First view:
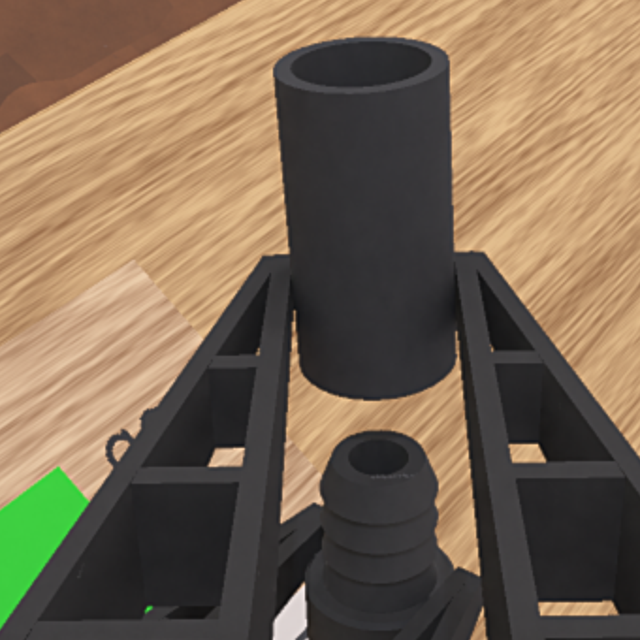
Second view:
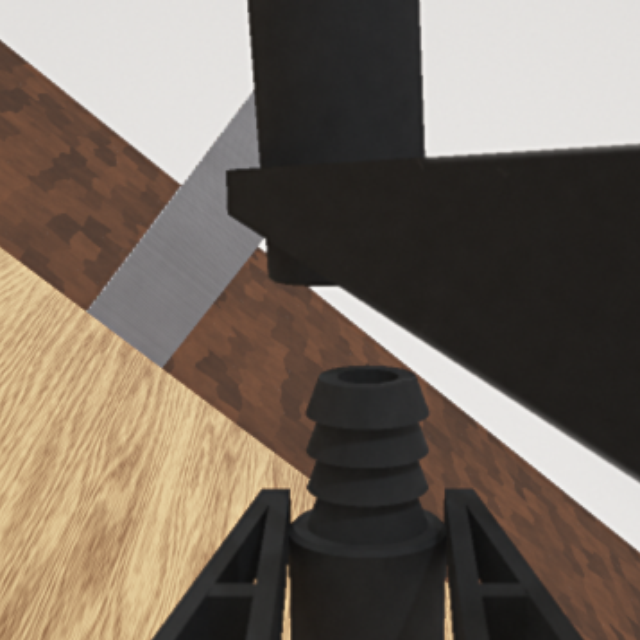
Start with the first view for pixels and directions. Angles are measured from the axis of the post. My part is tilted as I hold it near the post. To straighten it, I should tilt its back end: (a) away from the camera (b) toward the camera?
b

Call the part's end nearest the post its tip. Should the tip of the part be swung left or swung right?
It should be swung left.

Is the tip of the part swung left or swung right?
It's swung right.

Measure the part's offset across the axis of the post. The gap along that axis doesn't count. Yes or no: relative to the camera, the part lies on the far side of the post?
Yes

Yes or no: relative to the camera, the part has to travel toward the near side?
Yes
